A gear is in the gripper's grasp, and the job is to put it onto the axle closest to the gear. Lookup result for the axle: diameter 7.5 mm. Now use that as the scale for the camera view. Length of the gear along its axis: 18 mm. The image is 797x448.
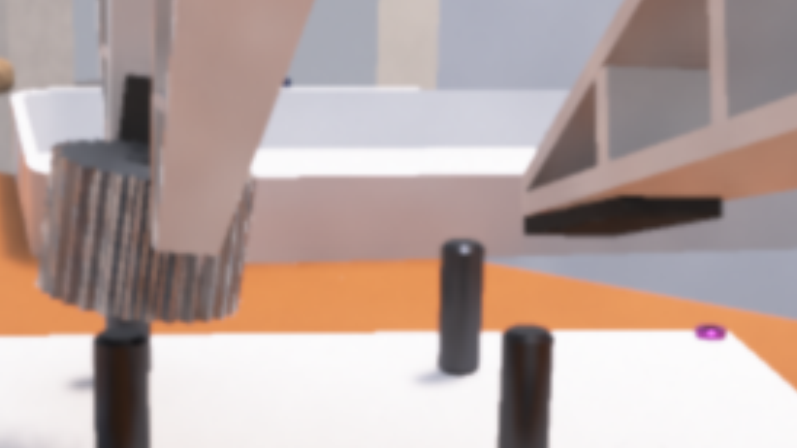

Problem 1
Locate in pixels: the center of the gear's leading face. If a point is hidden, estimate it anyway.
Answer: [138, 294]
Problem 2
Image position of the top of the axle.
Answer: [120, 333]
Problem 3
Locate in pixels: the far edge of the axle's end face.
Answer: [120, 327]
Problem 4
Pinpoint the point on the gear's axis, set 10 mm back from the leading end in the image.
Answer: [148, 220]
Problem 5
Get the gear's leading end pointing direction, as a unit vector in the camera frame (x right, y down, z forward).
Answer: [-0.17, 0.95, 0.26]
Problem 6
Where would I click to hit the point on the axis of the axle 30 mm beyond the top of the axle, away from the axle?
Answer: [116, 105]
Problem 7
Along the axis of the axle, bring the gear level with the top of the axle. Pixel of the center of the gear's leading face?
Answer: [139, 332]
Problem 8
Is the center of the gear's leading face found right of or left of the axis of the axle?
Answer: right
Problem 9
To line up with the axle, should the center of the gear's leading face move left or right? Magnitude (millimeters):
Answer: 2.4 mm left
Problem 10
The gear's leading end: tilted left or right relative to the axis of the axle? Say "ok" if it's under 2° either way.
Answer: left
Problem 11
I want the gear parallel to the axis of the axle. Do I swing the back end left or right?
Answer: left
